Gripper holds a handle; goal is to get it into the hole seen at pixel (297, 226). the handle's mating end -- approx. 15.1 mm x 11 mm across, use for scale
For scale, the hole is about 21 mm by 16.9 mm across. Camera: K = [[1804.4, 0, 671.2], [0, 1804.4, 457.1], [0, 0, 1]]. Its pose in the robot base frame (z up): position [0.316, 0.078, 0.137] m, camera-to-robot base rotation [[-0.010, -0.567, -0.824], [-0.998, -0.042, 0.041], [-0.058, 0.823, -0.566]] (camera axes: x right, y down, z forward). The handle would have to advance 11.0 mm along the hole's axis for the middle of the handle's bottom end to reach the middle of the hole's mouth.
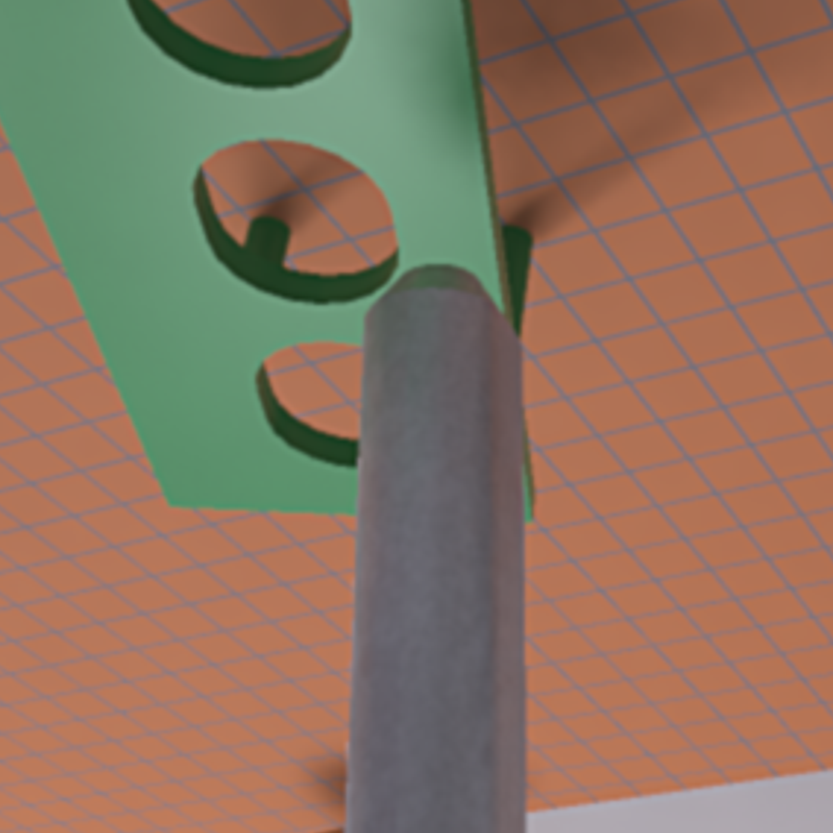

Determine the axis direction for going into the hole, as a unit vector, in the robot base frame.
[0.00, 0.00, -1.00]

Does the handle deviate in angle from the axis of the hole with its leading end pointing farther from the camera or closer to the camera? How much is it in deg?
closer, 7 degrees

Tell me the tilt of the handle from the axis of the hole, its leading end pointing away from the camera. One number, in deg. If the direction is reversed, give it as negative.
-7

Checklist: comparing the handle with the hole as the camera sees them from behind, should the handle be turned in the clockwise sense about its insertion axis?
Yes

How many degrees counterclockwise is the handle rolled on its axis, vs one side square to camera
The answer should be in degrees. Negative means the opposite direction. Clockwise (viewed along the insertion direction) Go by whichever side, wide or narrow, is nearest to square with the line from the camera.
21

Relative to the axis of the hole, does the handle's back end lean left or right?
right

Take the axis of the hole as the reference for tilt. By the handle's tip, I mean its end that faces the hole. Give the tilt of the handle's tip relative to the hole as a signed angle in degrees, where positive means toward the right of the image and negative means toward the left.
-8°

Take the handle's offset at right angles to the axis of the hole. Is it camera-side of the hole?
Yes.

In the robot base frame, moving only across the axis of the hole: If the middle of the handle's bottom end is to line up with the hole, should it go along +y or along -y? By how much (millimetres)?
+y, 14.8 mm

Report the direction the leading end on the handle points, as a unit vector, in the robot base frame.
[0.15, 0.10, -0.98]

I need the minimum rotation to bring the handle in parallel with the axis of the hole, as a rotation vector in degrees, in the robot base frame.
[-6, 9, 0]

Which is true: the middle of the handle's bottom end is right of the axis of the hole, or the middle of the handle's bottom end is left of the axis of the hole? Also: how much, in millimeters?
right, 12.8 mm

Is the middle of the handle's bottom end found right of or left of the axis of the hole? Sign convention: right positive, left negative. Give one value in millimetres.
12.8
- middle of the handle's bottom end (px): (445, 293)
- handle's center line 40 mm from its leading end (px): (438, 784)
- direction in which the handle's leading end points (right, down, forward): [-0.04, -0.90, 0.43]
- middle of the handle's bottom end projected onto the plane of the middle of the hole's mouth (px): (462, 192)
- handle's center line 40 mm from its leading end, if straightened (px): (368, 752)
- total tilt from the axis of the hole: 11 degrees
